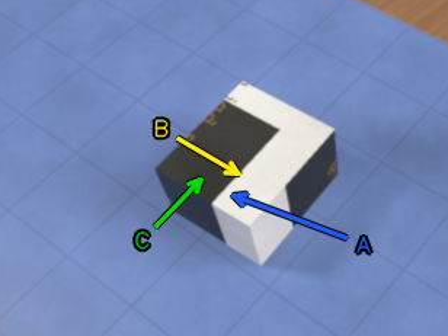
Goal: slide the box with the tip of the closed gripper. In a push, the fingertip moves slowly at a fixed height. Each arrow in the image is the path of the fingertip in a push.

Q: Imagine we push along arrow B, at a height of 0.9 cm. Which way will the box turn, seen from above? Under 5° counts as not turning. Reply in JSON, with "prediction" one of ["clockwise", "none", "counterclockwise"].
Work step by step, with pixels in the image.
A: The push goes from [178, 138] to [238, 173].
In the image, it goes mostly right.
The center of mass is at [251, 171]. Projected to the push's height, it's at [254, 182].
The push's line passes through the center of mass.
Pushing right, through the center of mass, slides it with almost no turn.
Answer: {"prediction": "none"}
